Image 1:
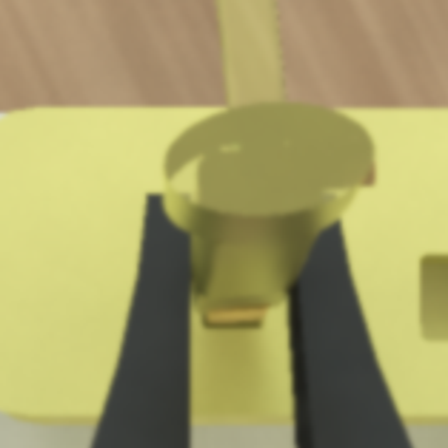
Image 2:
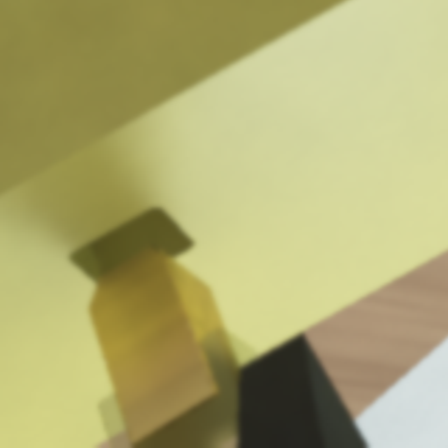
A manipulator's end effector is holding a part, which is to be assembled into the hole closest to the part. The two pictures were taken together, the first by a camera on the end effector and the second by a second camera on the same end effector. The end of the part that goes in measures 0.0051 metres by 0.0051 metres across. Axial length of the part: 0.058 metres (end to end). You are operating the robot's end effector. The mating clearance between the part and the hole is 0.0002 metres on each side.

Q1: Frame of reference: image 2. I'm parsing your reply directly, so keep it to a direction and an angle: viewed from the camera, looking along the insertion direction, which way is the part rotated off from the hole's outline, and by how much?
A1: counterclockwise 5°
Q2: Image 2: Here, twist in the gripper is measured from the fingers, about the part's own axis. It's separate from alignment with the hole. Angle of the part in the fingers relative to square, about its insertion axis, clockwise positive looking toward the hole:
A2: -6°
